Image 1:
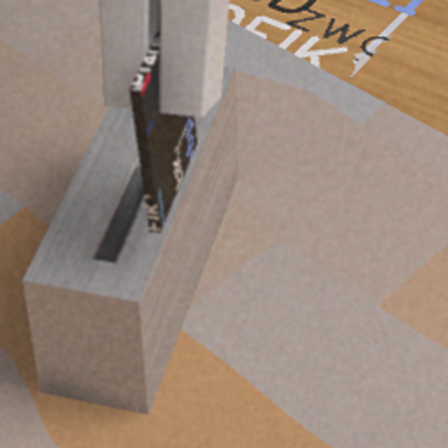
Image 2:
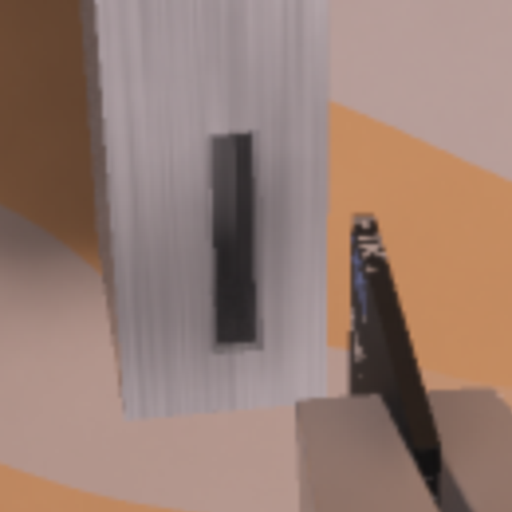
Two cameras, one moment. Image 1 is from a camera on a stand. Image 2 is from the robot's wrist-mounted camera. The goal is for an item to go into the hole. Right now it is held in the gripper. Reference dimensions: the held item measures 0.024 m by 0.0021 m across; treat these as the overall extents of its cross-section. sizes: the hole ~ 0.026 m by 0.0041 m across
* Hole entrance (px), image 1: (125,210)
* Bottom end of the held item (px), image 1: (174,187)
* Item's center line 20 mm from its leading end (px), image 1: (163,100)
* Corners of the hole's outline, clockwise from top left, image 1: (135,163), (155,166), (114,260), (92,256)
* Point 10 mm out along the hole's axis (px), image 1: (121,170)
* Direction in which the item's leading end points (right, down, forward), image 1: [0.11, 0.75, 0.65]
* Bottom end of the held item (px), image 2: (360,313)
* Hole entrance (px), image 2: (234,246)
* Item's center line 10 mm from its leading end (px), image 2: (377,381)
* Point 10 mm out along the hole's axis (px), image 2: (250,306)
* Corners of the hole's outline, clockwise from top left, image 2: (210,140), (253,136), (257,345), (217,349)
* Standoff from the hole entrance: 10.0 mm
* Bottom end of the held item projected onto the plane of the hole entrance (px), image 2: (339,253)
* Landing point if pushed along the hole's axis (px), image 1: (176,227)
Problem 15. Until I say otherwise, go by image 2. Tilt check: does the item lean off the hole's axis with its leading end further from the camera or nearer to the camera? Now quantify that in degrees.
0 degrees
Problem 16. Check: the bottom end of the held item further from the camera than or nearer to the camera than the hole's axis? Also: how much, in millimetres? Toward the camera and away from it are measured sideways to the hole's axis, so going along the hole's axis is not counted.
4.5 mm further
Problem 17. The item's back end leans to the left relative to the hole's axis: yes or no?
Yes
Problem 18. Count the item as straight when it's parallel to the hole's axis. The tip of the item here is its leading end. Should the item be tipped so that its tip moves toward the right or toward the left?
Its tip should move toward the left.
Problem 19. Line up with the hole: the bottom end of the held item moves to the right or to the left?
Left
